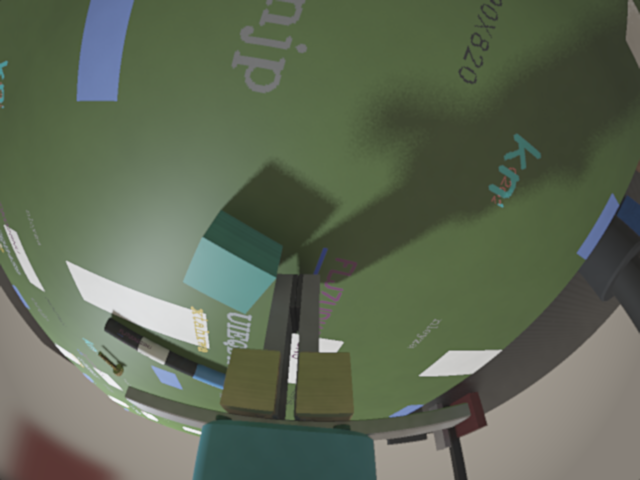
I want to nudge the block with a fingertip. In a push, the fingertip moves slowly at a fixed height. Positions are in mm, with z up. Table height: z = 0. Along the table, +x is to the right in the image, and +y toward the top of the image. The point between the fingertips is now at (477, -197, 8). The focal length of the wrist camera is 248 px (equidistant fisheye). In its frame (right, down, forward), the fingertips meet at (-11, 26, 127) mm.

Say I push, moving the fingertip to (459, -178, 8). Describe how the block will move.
It slides, and turns counterclockwise by about 35° (seen from above).

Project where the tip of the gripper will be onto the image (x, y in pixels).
(260, 260)
